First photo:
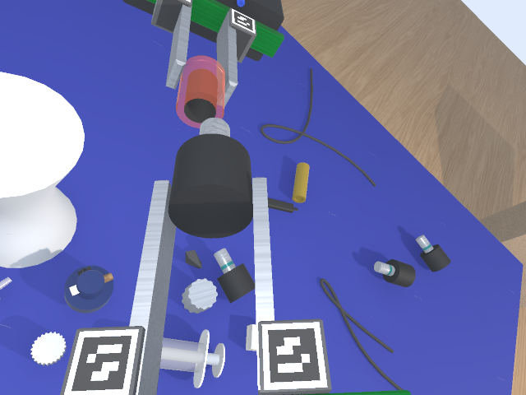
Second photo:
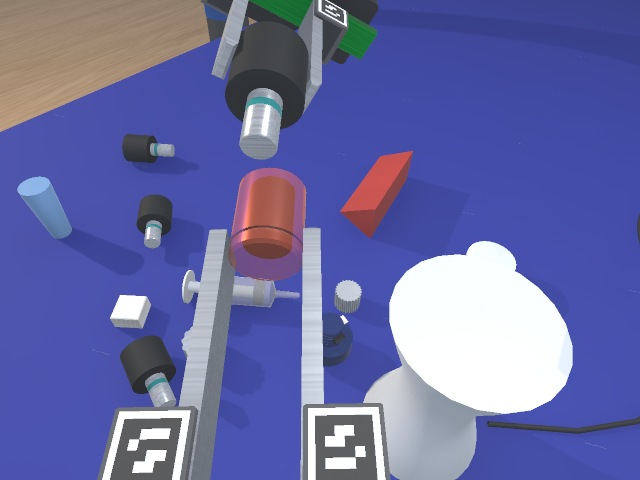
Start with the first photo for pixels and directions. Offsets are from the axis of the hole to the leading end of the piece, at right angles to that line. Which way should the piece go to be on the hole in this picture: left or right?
left
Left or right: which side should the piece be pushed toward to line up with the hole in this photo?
left
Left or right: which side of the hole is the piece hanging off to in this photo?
right
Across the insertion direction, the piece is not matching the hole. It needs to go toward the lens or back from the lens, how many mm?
Back from the lens, 4.0 mm.
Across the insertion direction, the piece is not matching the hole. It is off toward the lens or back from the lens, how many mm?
Toward the lens, 4.0 mm.
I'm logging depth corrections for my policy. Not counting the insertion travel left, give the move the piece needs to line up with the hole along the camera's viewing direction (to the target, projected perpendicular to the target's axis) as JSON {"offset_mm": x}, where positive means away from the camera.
{"offset_mm": 4.0}
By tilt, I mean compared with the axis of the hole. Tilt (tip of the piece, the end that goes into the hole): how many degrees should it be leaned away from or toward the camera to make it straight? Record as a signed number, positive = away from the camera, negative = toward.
-7°
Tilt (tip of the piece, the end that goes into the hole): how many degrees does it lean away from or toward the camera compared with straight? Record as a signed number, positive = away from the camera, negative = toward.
7°
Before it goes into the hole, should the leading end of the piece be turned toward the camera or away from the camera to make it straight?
toward
